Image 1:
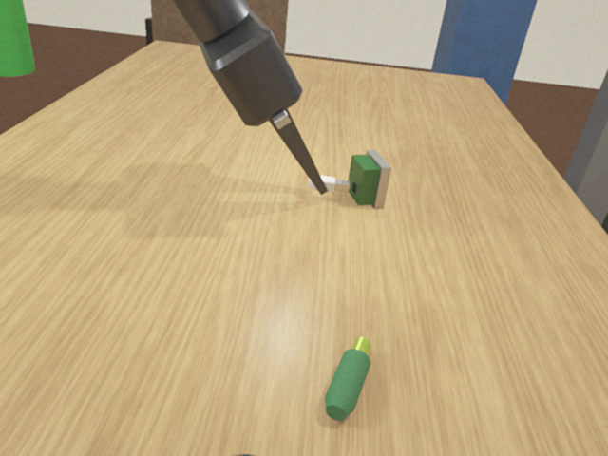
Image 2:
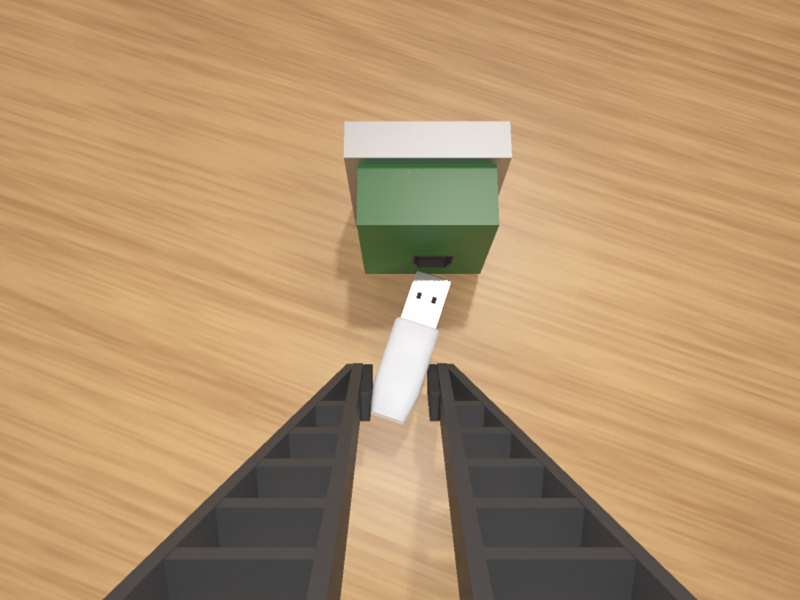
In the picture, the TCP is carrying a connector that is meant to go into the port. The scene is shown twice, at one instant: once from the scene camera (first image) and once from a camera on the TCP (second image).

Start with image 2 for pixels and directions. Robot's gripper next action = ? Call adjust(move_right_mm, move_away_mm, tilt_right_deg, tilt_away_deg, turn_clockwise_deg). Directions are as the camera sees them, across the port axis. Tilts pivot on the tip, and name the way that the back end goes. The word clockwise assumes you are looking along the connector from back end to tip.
adjust(-0.1, 1.5, 18, 2, 0)
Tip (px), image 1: [349, 187]
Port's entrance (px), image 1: [354, 188]
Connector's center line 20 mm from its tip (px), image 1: [325, 183]
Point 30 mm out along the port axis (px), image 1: [320, 189]
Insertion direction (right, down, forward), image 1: [0.96, -0.06, 0.27]
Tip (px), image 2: [433, 280]
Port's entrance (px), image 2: [432, 261]
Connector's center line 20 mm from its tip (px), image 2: [406, 360]
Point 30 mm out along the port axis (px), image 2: [434, 388]
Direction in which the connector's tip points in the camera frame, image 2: [0.32, -0.91, 0.27]
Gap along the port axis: 5.1 mm
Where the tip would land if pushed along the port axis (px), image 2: [433, 259]
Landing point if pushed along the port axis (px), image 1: [354, 186]
